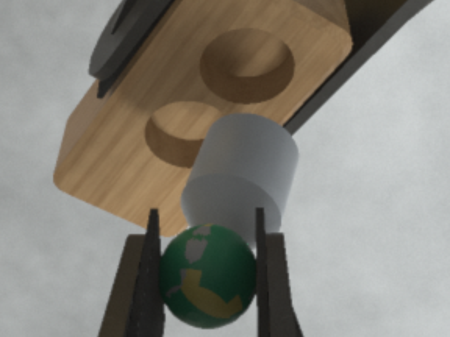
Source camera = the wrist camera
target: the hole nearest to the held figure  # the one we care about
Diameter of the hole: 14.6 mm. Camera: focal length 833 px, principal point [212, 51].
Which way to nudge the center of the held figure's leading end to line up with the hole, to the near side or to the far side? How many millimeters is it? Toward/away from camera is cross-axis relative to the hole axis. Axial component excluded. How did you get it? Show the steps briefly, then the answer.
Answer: Leading end at [252, 147], hole at [247, 67]
Gap along the axis ≈ 15.9 mm
Pushed straight in, it lands at [251, 77]
Its miss has a component of 10.2 px to the far side
Scale that way ≈ 5.16 px/mm
Offset = 10.2 / 5.16 = 2.0 mm
Answer: Near side, 2.0 mm

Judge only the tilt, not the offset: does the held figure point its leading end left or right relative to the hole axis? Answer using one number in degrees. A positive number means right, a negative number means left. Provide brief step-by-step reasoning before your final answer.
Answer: Leading end at [252, 147]
20 mm back along its center line: [214, 257]
If it were straight, that would be at [254, 261]
The difference has a component of 40.5 px left
At about 8.35 px/mm, that's 40.5 / 8.35 = 4.9 mm
Its rear end leans asin(4.9 / 20) = 14° that way, so its leading end points right
Answer: 14

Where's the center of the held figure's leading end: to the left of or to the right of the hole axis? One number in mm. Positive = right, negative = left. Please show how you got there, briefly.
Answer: Leading end at [252, 147], hole at [247, 67]
Gap along the axis ≈ 15.9 mm
Pushed straight in, it lands at [251, 77]
Its miss has a component of 3.7 px right
Scale that way ≈ 6.51 px/mm
Offset = 3.7 / 6.51 = 0.6 mm
Answer: 0.6
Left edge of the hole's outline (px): [199, 68]
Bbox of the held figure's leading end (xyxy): [210, 113, 296, 180]
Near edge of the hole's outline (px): [246, 28]
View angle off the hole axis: 37°
